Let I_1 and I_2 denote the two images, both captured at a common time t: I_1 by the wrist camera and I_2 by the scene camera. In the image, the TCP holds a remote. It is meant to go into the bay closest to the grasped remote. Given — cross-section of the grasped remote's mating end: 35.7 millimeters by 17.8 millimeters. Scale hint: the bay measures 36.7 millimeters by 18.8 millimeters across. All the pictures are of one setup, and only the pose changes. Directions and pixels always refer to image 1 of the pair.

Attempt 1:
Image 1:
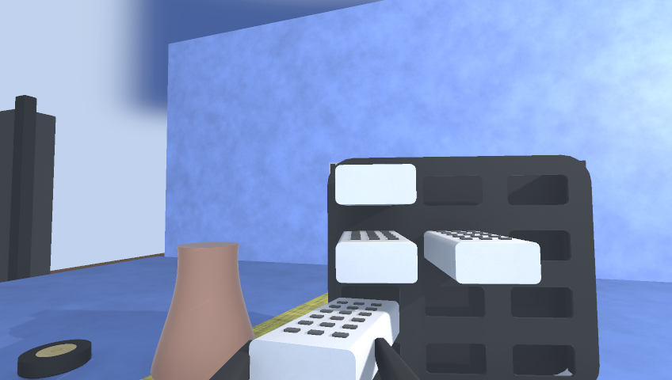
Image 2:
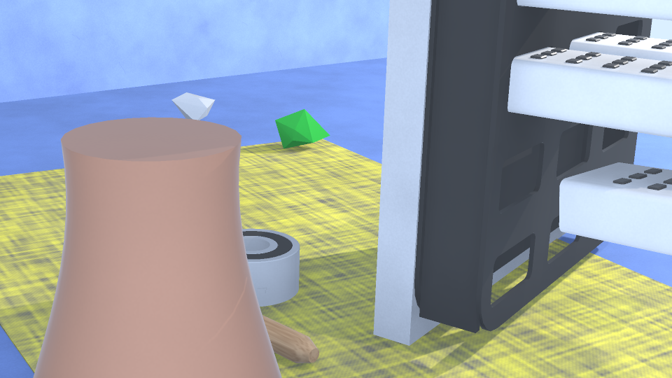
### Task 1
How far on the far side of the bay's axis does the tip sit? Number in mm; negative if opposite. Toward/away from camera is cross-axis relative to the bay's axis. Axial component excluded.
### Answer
0.6
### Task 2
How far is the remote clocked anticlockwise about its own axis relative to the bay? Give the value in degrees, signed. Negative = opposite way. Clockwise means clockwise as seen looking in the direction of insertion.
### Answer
0
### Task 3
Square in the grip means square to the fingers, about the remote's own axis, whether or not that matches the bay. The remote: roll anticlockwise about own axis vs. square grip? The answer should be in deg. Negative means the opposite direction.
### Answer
-1
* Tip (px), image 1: [366, 315]
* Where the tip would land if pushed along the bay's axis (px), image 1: [365, 302]

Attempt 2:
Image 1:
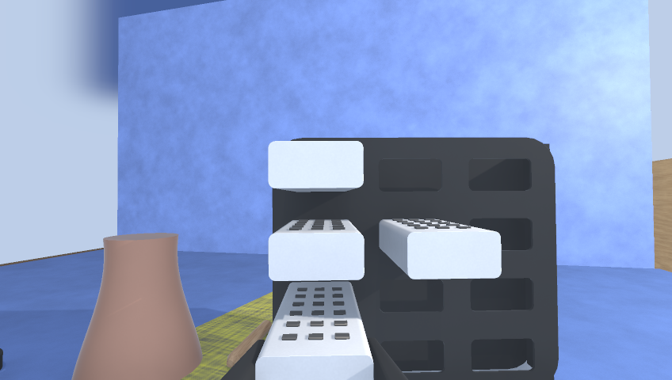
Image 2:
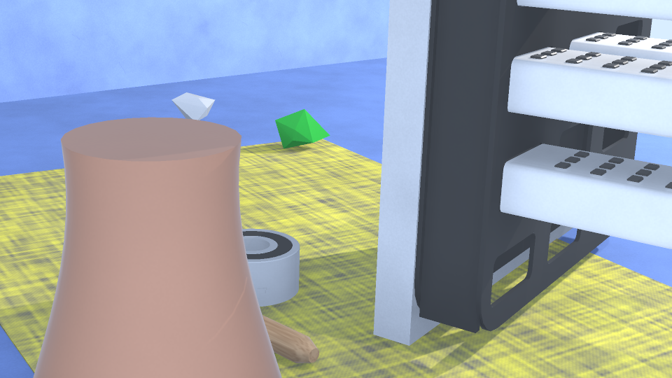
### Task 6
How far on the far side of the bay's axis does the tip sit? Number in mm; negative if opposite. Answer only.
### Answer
0.0
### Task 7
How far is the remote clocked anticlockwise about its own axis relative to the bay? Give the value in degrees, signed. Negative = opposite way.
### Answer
0
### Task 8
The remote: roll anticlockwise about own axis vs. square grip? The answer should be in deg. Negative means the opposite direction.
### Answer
0
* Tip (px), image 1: [320, 297]
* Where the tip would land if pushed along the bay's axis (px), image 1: [320, 297]
